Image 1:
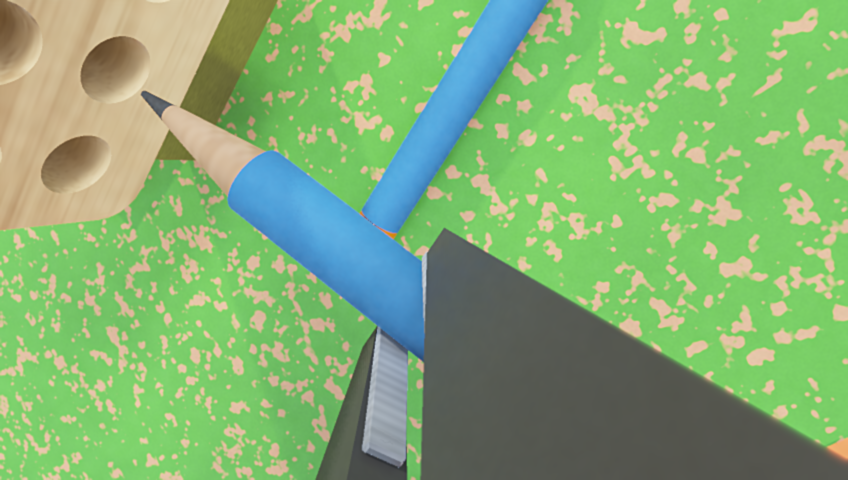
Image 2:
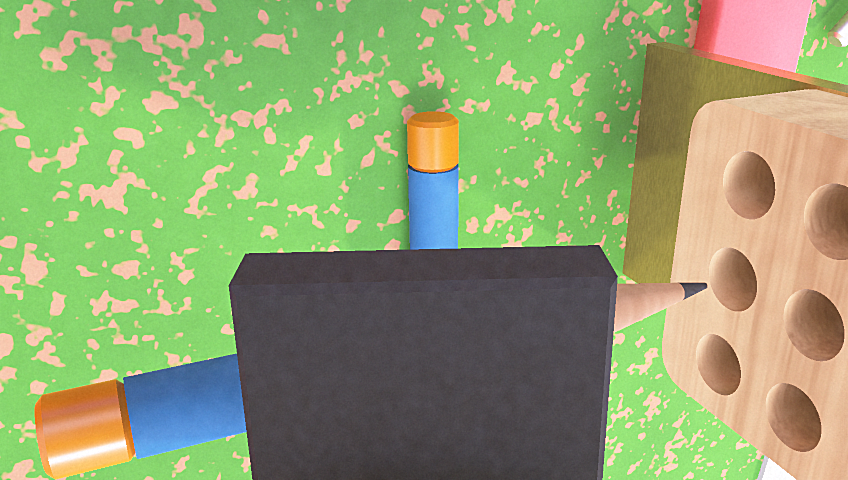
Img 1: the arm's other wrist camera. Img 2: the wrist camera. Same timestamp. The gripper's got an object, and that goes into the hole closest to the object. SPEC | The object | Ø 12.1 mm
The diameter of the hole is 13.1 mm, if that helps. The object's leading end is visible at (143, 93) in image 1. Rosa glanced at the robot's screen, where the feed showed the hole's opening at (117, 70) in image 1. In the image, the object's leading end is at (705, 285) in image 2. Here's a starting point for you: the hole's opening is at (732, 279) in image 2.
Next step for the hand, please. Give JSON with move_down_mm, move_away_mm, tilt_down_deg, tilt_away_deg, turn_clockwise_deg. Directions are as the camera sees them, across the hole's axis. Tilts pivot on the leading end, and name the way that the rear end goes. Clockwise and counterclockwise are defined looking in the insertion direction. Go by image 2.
{"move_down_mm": 0.0, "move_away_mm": 0.3, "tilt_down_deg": 0, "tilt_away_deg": 0, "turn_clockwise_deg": 0}

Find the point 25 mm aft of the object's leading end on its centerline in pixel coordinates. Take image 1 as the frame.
(249, 176)

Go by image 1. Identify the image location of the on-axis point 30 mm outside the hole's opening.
(242, 168)

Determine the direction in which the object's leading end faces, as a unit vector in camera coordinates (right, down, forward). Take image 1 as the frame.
[-0.79, -0.59, 0.15]

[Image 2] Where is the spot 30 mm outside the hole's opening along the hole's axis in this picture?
(606, 308)

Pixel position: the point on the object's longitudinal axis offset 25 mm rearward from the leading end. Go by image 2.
(598, 310)

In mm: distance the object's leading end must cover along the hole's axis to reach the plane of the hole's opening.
7 mm

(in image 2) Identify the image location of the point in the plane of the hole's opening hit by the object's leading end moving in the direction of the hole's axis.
(733, 279)

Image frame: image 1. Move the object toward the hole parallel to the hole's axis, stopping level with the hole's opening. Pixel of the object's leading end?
(115, 71)

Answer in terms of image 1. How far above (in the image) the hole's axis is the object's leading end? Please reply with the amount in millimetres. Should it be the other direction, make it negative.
0

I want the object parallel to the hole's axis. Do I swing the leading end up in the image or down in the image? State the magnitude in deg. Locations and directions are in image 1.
0.0°

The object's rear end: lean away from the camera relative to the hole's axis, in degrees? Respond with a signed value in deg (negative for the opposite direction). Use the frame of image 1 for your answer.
0.0

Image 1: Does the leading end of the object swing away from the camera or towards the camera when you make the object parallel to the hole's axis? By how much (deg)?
0.0°
